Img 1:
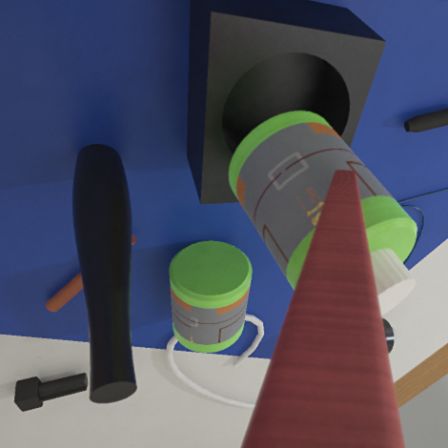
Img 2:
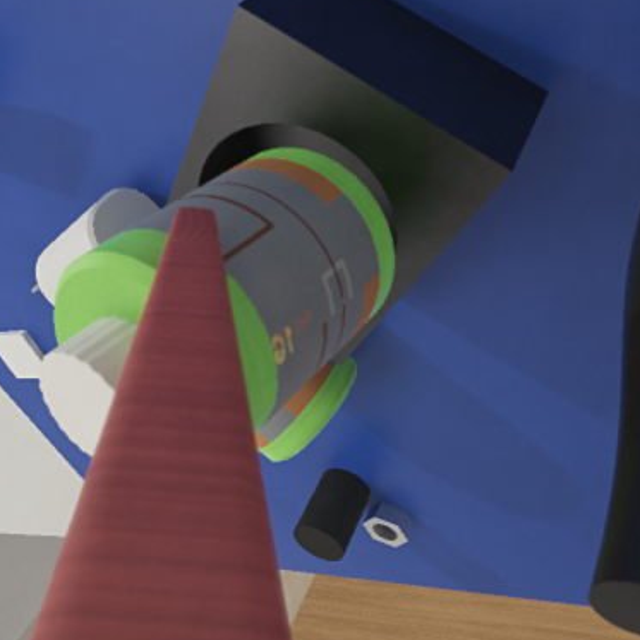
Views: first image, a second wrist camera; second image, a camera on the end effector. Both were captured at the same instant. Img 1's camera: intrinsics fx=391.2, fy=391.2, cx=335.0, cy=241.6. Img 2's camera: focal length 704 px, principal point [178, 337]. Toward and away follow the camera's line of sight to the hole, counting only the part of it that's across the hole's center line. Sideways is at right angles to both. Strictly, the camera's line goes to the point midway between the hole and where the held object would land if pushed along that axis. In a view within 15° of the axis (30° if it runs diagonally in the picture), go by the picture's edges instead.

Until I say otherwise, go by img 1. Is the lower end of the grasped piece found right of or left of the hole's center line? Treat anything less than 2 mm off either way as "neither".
left
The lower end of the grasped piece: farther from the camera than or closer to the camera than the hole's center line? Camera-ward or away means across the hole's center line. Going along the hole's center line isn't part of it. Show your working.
Img 1: leading end at [281, 158], hole at [289, 120]
Img 2: leading end at [305, 241], hole at [291, 222]
Let g be the gap along the axis, d the offset away from img 1's camera, and s the offset to the right in img 1
s ≈ -10.1 mm
In img 1 it looks 9.9 mm out along the axis: 0.58 g + 0.81 d + 0.04 s = 9.9
In img 2 it looks 1.4 mm out along the axis: 0.67 g - 0.55 d + 0.5 s = 1.4
Solving: g = 12.6 mm, d = 3.7 mm
Answer: farther
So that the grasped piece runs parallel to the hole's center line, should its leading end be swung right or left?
right
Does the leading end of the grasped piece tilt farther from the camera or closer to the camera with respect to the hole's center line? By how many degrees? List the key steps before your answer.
Leading end at [281, 158]
50 mm back along its center line: [353, 256]
If it were straight, that would be at [332, 253]
The difference has a component of 15.3 px farther from the camera
At about 1.79 px/mm, that's 15.3 / 1.79 = 8.5 mm
Its rear end leans asin(8.5 / 50) = 10° that way, so its leading end points closer to the camera
Answer: closer, 10 degrees
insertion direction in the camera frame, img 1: [-0.39, -0.71, 0.59]
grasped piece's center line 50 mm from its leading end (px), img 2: [159, 353]
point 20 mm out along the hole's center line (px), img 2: [254, 270]
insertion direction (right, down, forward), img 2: [0.51, -0.64, 0.58]
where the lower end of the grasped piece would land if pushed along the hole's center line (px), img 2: [327, 211]
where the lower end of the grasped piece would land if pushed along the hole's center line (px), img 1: [271, 140]
